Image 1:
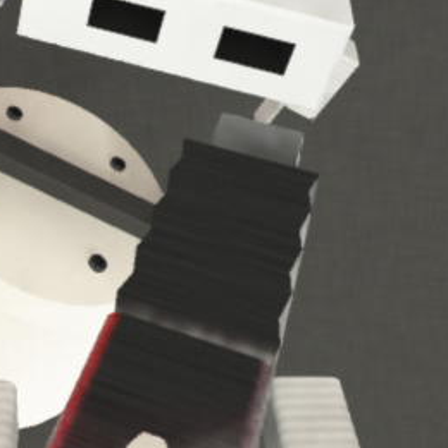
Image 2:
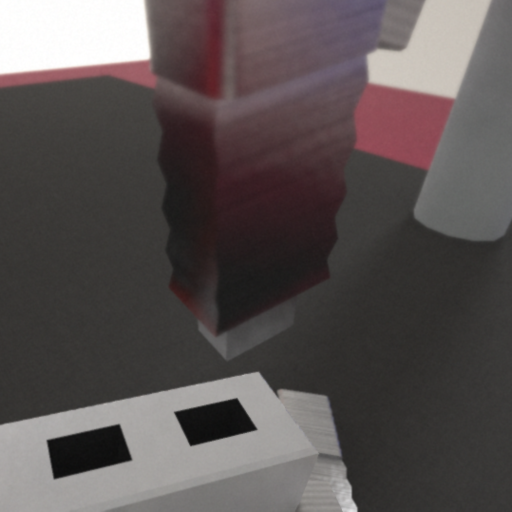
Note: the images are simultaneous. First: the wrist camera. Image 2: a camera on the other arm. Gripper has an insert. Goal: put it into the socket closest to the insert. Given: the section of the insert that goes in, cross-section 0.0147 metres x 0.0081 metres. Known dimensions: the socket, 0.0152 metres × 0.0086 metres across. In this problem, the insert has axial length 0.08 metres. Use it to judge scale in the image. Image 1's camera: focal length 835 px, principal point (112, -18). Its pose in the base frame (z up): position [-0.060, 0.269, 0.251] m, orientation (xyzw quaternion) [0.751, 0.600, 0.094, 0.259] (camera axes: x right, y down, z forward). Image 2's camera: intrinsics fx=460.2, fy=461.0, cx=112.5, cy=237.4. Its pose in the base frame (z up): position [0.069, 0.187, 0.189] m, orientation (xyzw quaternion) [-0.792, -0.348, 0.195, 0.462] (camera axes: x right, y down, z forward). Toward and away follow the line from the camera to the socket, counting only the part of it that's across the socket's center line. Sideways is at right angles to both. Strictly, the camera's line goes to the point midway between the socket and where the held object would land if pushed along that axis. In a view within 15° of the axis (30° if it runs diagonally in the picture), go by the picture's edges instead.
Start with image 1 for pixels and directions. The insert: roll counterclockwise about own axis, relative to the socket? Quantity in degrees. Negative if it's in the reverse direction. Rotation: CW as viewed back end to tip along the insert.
10.1
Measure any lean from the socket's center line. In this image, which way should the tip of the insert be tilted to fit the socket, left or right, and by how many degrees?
Left, 12.2 degrees
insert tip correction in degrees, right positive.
-12.2
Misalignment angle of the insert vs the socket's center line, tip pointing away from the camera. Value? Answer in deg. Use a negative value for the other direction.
-1.0
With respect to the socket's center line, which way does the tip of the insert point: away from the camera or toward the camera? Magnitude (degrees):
1.0 degrees toward
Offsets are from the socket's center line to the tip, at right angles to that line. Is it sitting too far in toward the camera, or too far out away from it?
Too far out away from it
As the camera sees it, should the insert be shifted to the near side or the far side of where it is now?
the near side
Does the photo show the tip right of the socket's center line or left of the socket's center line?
Right
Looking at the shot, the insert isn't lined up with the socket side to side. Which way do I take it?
Left
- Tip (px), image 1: (260, 138)
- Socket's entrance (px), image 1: (254, 51)
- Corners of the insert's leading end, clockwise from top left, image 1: (224, 112), (302, 132), (296, 163), (220, 143)
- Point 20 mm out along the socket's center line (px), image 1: (253, 113)
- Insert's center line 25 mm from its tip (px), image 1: (226, 242)
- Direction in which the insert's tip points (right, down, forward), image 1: [0.35, -0.51, 0.79]
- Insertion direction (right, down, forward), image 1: [0.15, -0.51, 0.85]
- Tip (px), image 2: (245, 329)
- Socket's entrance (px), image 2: (215, 420)
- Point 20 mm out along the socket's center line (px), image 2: (230, 349)
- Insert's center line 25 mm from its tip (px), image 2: (251, 216)
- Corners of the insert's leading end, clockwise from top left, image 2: (200, 332), (261, 301), (290, 326), (227, 361)
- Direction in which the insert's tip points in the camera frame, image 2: [0.14, 0.79, 0.59]
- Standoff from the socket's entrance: 25 mm
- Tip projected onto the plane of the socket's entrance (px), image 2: (224, 423)
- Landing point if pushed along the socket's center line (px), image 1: (260, 56)
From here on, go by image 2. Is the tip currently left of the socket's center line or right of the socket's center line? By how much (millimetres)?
2 mm right
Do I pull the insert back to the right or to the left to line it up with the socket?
left
